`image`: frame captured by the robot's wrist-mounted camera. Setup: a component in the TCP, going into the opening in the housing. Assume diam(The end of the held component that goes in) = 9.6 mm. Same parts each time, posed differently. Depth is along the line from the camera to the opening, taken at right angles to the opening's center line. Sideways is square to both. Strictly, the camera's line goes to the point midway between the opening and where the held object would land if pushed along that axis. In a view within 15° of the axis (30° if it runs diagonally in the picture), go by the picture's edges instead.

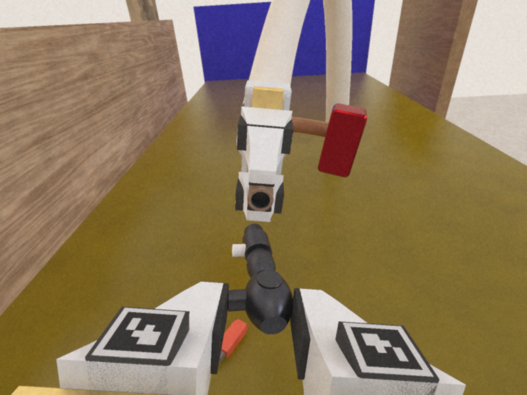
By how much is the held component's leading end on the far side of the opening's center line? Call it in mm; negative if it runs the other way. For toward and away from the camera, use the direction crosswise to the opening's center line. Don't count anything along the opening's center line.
4

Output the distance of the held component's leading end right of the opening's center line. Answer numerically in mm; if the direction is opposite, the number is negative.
-3

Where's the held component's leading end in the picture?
(253, 231)

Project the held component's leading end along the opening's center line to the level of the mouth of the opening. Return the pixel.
(255, 206)

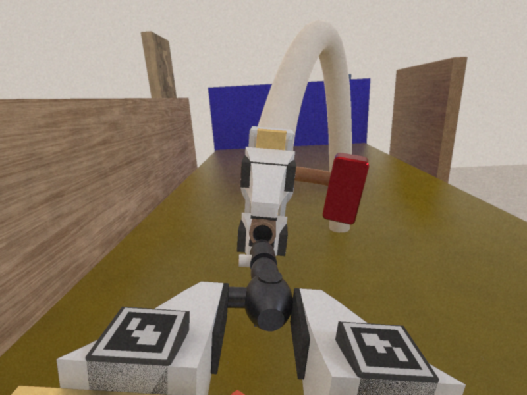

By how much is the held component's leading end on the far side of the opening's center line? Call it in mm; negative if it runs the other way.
3

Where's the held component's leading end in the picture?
(261, 247)

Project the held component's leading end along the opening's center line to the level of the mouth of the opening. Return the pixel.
(262, 239)

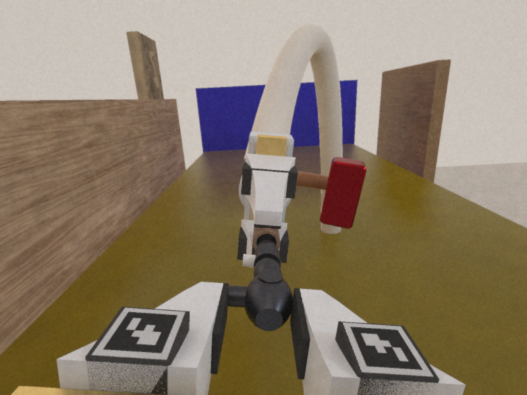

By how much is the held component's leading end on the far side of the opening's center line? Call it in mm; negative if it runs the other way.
0

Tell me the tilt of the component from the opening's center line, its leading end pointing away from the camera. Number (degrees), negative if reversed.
0

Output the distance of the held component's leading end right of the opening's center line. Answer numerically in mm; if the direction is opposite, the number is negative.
0

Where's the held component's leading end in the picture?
(266, 248)

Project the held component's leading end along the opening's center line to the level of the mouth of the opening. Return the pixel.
(266, 243)

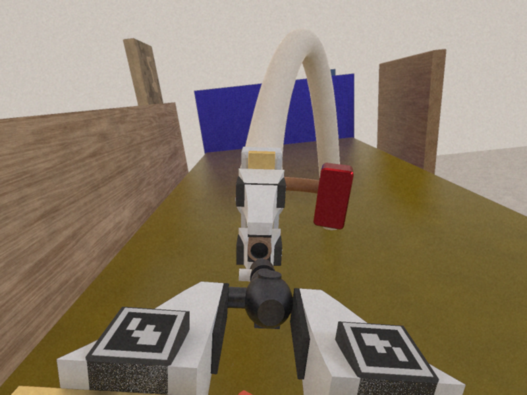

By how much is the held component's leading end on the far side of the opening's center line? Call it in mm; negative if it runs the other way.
-3

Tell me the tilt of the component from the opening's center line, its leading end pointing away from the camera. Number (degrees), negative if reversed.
14

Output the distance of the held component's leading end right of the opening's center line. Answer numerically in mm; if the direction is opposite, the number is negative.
1

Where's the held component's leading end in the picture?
(261, 267)

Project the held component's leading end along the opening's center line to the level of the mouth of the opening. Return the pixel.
(261, 246)

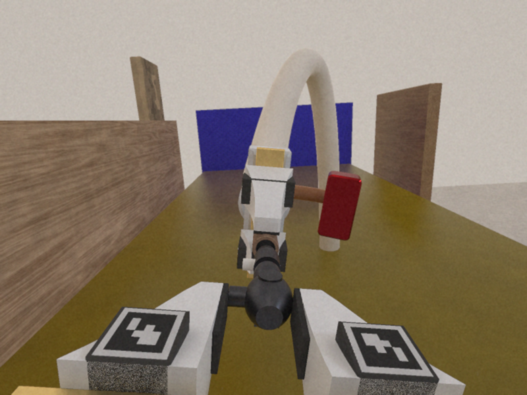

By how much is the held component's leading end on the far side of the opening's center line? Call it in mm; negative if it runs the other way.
-1

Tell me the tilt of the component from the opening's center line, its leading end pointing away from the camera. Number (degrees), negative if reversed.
0

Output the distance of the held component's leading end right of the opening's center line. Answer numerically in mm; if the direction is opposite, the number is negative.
0

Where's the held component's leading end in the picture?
(266, 253)

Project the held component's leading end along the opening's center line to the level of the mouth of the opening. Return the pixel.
(265, 246)

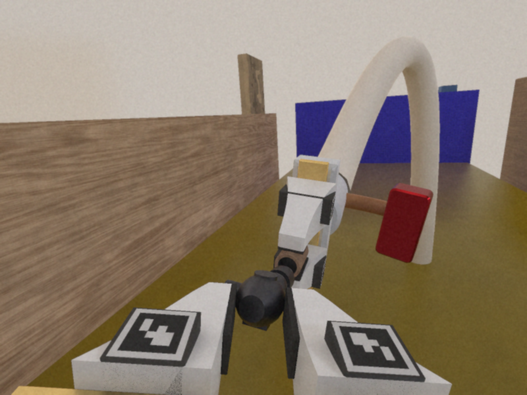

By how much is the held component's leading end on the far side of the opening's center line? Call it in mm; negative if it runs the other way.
-1

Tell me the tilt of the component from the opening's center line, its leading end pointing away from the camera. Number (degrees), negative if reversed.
15

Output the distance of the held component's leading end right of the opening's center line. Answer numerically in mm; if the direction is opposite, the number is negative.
1

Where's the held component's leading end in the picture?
(284, 275)

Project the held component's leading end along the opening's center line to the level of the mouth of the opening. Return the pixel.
(289, 266)

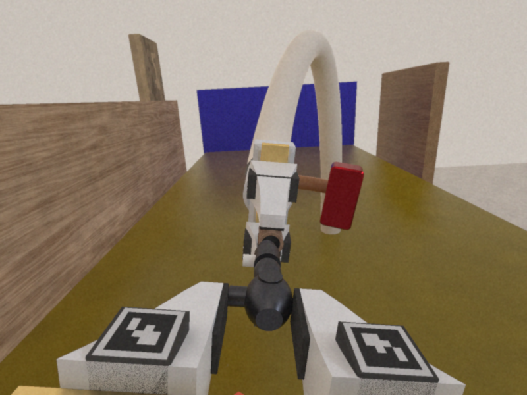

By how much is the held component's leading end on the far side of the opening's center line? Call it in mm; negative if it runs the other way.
-6

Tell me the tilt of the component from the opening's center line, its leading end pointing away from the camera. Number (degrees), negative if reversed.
0

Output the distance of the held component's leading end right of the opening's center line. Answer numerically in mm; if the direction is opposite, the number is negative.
-2

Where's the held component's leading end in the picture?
(266, 248)

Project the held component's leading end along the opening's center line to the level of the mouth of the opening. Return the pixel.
(266, 234)
